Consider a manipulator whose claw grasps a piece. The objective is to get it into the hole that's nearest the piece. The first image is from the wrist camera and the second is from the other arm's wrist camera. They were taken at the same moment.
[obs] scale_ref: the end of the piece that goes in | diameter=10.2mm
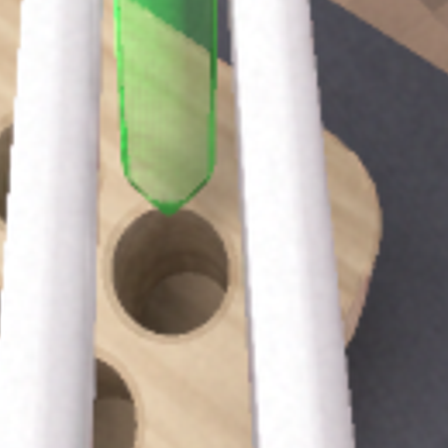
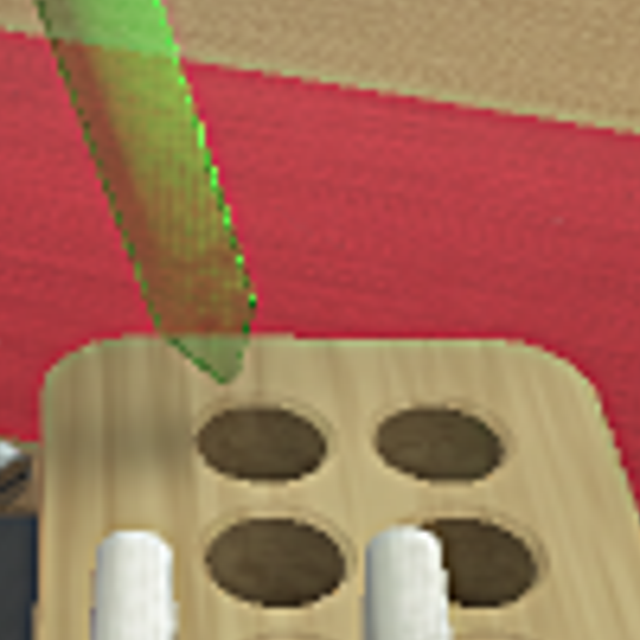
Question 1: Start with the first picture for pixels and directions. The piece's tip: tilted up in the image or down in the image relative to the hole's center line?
down
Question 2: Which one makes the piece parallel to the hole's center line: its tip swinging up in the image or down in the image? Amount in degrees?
up, 18.9°
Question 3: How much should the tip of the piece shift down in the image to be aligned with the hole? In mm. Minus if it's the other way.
5.0
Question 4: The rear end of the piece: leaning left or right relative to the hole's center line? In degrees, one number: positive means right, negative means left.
3.1
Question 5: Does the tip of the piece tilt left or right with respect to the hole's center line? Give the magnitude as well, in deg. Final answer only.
left, 3.1°
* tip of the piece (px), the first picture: (168, 204)
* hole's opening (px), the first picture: (169, 268)
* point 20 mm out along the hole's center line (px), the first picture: (159, 233)
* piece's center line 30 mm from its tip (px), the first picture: (166, 41)
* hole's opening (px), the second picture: (261, 436)
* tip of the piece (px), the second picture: (226, 374)
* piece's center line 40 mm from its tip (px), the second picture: (119, 64)
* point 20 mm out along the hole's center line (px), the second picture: (274, 276)
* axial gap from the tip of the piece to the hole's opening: 9.7 mm
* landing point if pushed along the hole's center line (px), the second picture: (221, 450)
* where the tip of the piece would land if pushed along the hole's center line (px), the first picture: (173, 221)
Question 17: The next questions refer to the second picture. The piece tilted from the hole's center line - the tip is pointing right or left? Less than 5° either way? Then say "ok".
right
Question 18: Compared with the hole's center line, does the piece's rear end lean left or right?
left
